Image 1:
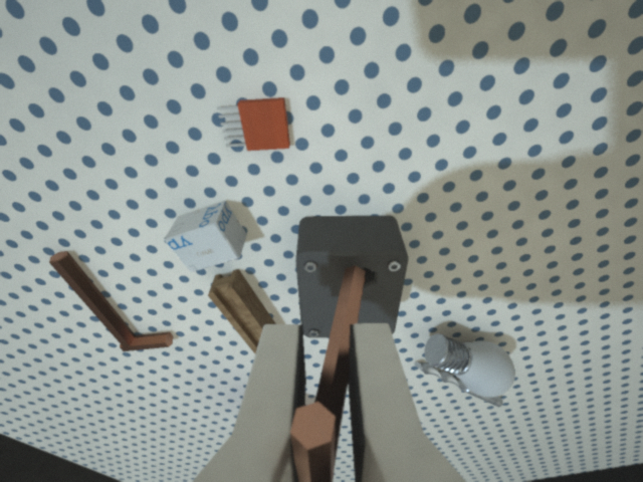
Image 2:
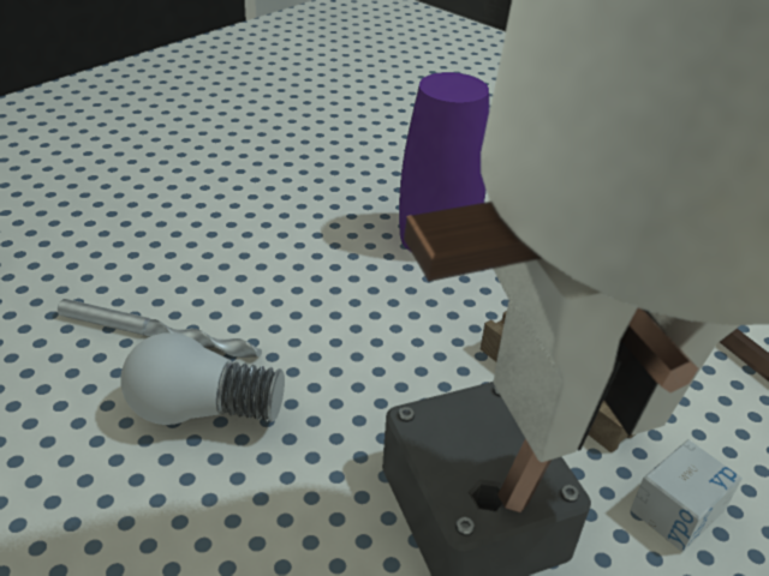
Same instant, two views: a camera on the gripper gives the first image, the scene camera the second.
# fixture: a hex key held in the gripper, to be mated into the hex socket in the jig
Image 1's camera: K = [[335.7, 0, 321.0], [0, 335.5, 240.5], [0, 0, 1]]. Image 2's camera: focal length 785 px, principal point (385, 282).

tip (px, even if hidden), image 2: (512, 500)
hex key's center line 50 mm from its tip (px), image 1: (329, 407)
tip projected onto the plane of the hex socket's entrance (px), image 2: (511, 505)
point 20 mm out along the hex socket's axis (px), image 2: (499, 445)
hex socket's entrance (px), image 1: (364, 278)
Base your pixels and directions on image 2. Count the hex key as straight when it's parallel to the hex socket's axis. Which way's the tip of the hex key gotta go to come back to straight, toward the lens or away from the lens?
Away
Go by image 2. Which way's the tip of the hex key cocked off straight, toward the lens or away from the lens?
Toward
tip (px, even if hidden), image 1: (355, 273)
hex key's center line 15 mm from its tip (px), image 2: (532, 461)
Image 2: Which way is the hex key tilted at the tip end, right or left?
Left
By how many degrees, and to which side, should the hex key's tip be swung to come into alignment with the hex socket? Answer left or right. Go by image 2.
10 degrees, right
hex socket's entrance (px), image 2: (489, 495)
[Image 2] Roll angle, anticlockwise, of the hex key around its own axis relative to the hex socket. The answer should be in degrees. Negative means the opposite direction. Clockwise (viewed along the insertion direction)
0
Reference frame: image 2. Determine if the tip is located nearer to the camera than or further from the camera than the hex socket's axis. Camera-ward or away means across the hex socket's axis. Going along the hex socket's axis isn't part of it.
nearer
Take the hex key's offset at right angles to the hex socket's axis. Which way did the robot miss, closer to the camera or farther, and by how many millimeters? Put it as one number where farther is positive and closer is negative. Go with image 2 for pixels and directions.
-1.3 mm
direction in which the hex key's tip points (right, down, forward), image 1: [0.21, -0.59, 0.78]
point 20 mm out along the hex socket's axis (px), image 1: (370, 320)
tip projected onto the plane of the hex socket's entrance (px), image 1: (354, 268)
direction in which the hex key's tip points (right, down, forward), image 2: [-0.24, 0.80, 0.55]
